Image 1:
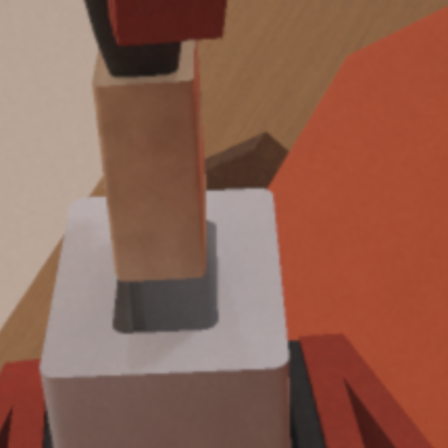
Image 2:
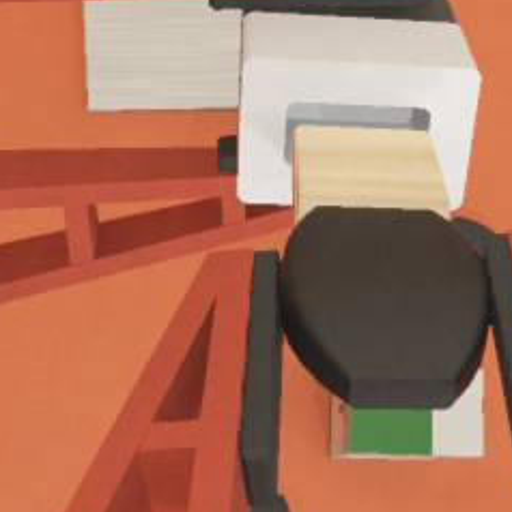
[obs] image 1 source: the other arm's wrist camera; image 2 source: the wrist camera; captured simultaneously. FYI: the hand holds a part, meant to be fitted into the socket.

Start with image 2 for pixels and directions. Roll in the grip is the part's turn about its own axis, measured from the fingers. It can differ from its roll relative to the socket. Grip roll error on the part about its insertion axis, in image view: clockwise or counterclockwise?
clockwise
